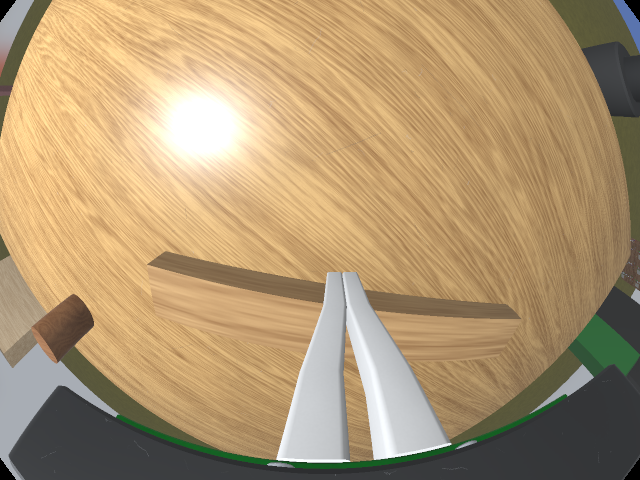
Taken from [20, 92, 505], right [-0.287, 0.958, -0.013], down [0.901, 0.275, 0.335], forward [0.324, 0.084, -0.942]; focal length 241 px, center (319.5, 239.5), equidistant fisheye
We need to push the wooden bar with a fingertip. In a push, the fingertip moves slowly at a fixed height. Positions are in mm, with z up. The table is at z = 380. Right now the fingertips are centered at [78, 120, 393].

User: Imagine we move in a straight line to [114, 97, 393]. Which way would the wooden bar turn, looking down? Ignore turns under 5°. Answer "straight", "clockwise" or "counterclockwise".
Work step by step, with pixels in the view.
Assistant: The push goes from [342, 282] to [284, 321].
In the view, it goes mostly left.
The center of mass is at [354, 324].
The push's line passes above the center of mass.
Pushing left, above the center of mass, turns it counterclockwise.
Answer: counterclockwise
